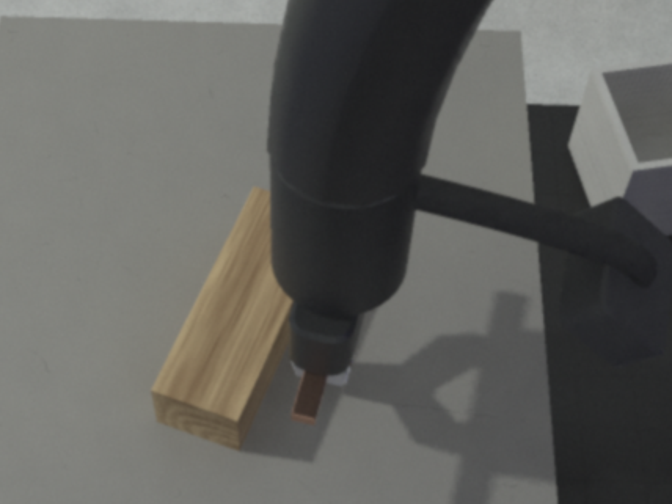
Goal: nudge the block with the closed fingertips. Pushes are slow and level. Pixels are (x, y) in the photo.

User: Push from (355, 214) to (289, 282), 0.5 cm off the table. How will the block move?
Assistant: It slides along with almost no turn.
